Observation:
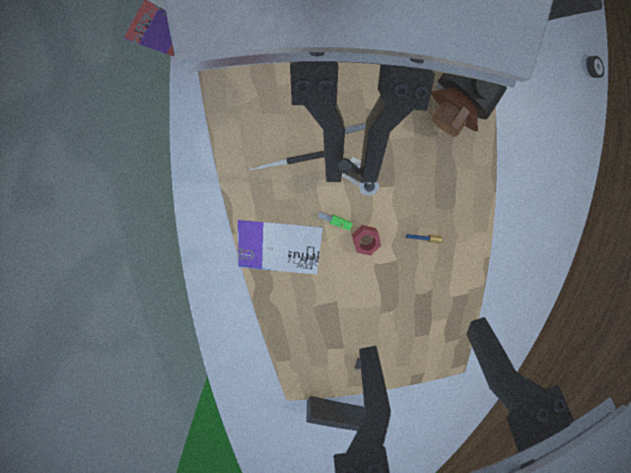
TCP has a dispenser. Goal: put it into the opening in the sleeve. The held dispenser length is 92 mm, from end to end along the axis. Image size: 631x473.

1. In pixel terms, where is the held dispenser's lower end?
[370, 183]

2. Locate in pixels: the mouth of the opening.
[369, 186]

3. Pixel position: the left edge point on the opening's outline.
[363, 186]

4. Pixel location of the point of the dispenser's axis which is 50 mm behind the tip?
[359, 175]

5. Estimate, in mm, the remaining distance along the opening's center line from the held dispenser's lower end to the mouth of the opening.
Can't tell exactly at this size: probably 0 to 9 mm. A closer look would help.

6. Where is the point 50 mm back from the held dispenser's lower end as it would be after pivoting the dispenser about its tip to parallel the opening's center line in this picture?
[386, 202]

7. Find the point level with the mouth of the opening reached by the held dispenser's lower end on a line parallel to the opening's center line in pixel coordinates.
[369, 182]

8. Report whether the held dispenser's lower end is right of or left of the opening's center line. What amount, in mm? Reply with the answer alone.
right, 0.3 mm

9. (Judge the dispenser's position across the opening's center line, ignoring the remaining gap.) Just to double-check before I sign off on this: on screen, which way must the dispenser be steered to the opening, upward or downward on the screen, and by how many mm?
Downward, 2.6 mm

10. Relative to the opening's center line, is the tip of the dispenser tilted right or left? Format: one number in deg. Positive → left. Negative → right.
-18

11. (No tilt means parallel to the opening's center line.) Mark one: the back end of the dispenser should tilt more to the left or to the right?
right

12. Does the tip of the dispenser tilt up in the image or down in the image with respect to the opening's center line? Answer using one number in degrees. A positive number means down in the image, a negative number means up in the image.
17

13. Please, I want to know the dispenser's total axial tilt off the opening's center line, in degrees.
25 degrees
